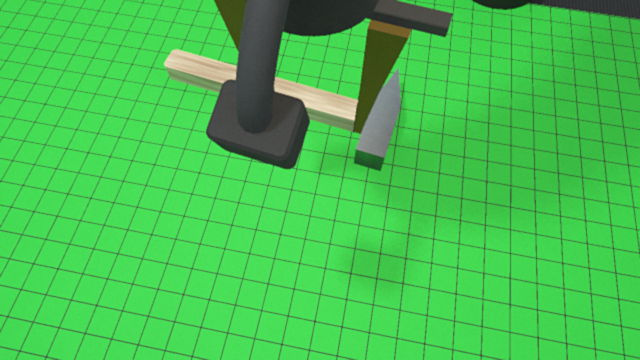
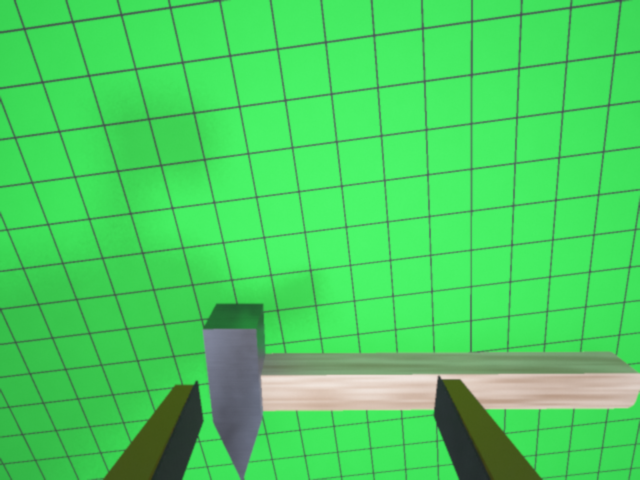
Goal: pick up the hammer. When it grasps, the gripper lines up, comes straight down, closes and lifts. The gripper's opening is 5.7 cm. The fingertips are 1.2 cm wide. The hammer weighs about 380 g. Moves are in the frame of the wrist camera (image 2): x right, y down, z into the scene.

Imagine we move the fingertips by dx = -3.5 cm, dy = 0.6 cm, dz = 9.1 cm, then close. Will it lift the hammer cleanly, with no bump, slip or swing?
Yes.

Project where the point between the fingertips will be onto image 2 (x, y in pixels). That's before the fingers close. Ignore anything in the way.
(247, 331)

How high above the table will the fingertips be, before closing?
1.2 cm
